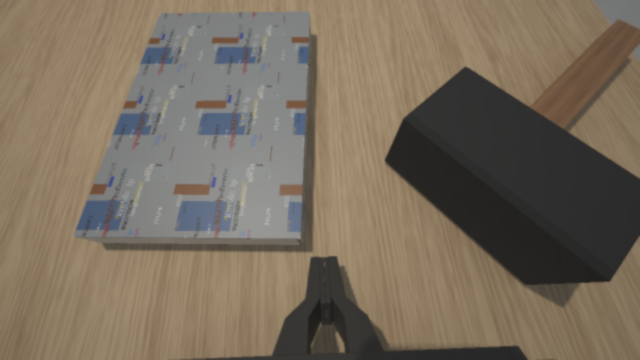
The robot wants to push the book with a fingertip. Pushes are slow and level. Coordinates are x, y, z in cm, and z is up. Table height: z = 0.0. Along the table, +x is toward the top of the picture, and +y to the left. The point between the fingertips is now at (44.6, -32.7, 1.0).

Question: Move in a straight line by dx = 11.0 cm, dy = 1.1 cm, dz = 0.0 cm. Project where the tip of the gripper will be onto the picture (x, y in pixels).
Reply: (307, 105)

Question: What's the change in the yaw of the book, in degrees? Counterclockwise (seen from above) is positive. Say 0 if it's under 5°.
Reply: 0
